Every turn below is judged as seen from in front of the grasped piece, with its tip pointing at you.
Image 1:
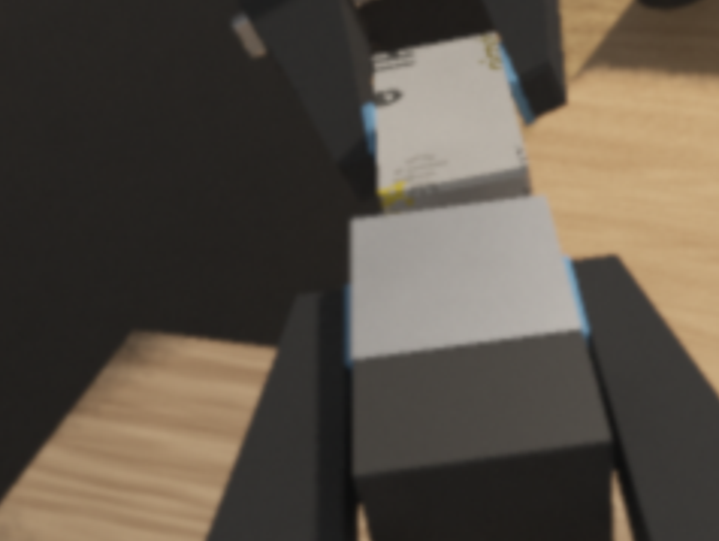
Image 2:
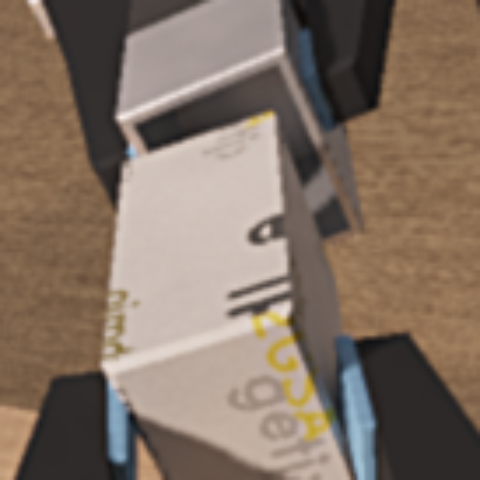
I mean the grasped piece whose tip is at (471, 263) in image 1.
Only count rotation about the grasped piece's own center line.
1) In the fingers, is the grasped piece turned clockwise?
Yes
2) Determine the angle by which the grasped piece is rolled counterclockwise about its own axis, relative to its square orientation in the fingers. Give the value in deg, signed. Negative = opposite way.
-14
